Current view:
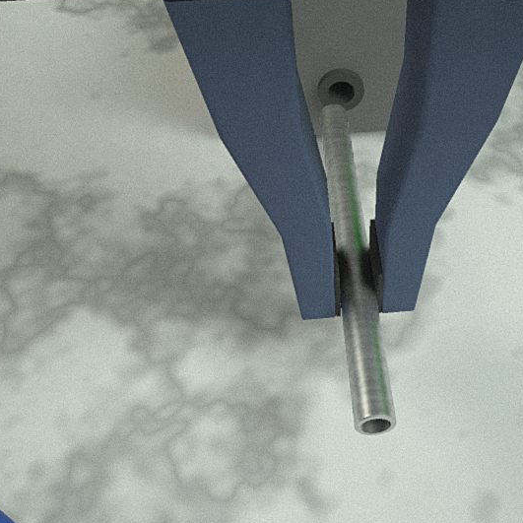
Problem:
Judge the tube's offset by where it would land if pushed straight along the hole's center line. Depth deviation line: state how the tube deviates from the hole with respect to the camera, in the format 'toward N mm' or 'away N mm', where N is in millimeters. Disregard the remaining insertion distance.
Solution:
toward 6.6 mm

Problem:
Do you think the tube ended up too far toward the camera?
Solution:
Yes

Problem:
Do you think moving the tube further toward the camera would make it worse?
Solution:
Yes

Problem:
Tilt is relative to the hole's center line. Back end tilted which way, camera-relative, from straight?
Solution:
Toward the camera.

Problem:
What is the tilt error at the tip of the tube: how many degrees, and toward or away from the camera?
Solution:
4° away from the camera

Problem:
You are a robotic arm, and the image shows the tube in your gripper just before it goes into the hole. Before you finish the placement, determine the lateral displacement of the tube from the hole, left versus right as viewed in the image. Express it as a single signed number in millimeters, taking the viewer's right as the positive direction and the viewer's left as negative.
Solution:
-3.4 mm
